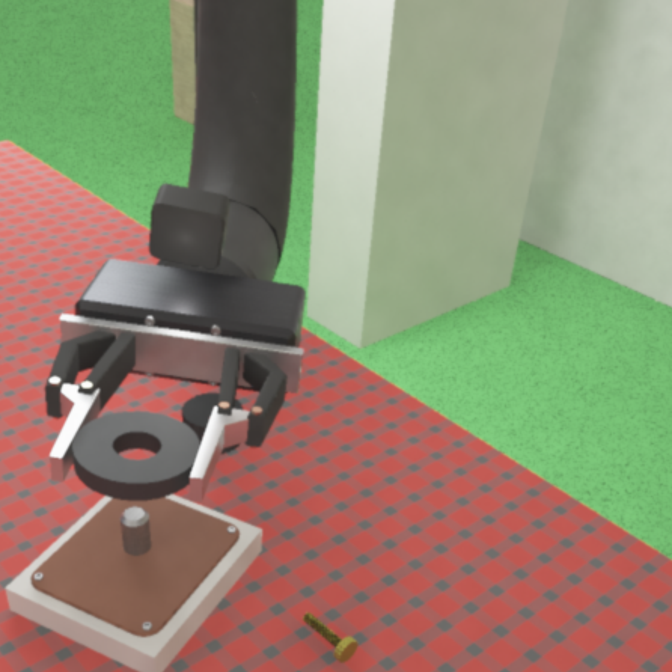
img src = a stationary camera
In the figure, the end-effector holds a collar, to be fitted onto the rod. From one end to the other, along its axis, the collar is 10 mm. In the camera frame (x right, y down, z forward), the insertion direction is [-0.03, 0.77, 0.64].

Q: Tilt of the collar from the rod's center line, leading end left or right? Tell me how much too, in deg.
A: 4° left
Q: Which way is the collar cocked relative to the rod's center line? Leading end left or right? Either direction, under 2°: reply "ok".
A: left
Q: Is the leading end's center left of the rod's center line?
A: no
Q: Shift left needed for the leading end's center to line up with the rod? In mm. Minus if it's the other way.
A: 3.4
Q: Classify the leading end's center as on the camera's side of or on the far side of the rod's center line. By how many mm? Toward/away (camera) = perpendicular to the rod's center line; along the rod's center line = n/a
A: 5.9 mm to the camera's side
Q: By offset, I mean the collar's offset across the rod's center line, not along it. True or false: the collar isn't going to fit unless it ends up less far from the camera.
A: False
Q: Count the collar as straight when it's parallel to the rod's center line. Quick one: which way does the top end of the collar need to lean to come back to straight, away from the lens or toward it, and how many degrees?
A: Toward the lens, 2°
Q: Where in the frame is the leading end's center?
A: (137, 463)
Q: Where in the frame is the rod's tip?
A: (134, 513)
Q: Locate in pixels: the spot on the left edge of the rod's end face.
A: (124, 514)
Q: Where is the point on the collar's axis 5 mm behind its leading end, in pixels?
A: (137, 453)
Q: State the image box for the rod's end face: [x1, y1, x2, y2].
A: [124, 507, 144, 520]
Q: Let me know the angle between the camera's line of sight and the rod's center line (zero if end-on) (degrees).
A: 49
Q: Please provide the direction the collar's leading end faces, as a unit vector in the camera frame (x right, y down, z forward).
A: [-0.09, 0.80, 0.60]
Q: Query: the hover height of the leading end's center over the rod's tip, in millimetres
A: 34.3
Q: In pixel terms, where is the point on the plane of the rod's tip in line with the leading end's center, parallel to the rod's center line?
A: (142, 521)
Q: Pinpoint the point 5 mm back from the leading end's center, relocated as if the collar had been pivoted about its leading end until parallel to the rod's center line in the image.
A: (136, 453)
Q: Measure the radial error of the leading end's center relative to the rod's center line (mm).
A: 6.8
